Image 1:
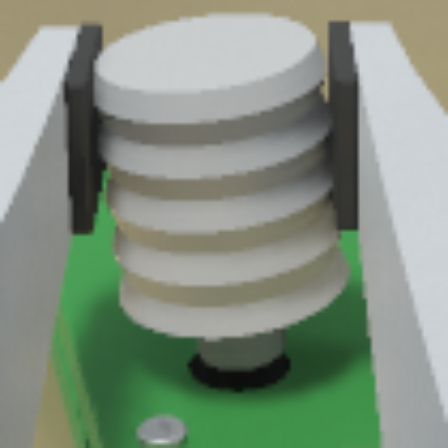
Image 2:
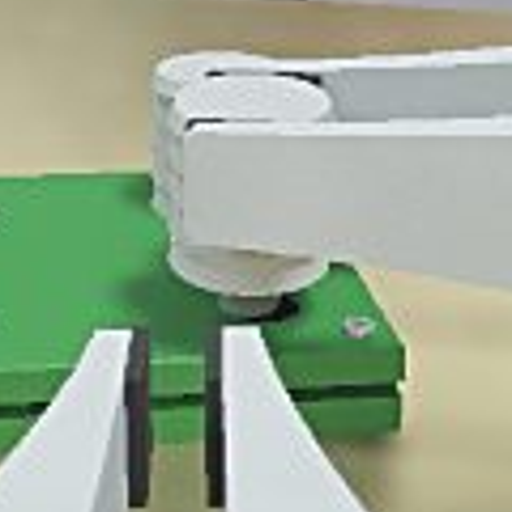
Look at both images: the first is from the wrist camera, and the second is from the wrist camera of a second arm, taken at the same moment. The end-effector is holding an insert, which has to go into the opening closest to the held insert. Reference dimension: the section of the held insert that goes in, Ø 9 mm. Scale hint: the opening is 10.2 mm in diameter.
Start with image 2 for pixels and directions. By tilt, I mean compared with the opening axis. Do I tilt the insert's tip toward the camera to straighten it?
Yes.

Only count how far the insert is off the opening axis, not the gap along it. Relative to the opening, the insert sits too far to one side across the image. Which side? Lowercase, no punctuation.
left

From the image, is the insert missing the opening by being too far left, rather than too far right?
Yes

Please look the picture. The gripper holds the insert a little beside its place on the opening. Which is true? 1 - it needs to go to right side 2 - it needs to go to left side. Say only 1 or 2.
1
